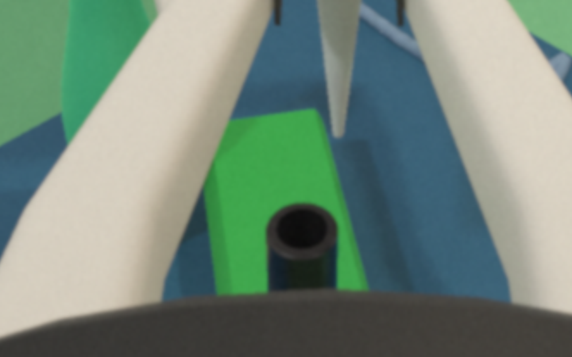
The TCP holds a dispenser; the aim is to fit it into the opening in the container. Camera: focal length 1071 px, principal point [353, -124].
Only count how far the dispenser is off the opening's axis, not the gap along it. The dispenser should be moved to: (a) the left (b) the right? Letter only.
a

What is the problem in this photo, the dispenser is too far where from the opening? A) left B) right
B

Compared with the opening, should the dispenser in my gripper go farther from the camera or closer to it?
It should go closer to the camera.

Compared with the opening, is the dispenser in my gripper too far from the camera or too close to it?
It's too far from the camera.

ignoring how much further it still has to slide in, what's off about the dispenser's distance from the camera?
it's too far

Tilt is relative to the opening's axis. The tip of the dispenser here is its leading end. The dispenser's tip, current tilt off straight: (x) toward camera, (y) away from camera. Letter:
y
